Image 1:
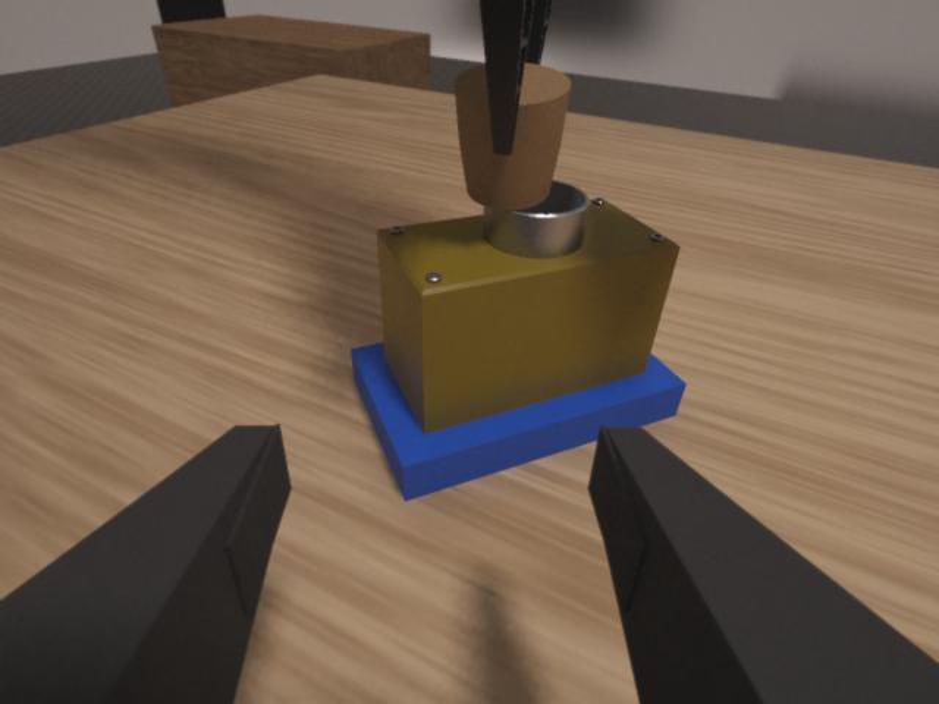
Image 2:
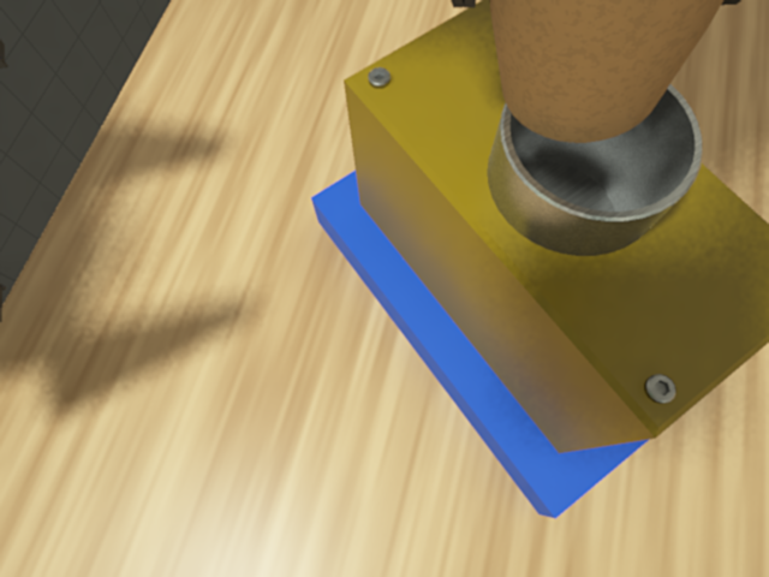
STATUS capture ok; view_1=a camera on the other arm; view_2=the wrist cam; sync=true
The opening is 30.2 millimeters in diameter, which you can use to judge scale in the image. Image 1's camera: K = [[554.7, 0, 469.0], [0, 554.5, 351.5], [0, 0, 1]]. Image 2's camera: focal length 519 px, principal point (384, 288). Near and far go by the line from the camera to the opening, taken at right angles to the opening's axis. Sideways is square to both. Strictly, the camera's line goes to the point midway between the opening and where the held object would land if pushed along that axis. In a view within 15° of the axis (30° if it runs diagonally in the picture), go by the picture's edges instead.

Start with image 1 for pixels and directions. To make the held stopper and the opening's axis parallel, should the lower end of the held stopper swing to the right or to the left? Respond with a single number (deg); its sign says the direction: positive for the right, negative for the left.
-2
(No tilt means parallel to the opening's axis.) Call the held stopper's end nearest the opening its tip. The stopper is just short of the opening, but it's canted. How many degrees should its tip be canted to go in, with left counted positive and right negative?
+2°
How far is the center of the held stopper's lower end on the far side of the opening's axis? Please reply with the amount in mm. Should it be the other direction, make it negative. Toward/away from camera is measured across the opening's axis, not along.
-2.2
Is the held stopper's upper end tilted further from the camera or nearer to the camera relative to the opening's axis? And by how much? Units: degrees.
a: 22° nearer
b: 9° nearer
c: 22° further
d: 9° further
b
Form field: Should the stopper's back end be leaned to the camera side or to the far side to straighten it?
The back end should be leaned 9° to the far side.
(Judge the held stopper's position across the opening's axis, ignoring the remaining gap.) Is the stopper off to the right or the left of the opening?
It's off to the left.
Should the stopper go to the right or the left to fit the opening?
It should go to the right.
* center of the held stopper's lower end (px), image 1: (507, 188)
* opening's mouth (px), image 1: (536, 195)
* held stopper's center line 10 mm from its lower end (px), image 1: (509, 157)
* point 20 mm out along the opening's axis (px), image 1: (544, 128)
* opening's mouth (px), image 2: (601, 130)
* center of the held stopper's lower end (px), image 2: (579, 78)
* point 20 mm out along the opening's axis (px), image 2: (658, 33)
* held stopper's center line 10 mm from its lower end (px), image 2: (590, 30)
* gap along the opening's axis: 2.2 mm
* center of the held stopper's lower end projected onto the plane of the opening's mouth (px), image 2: (575, 87)
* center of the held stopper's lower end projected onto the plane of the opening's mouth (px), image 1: (507, 195)
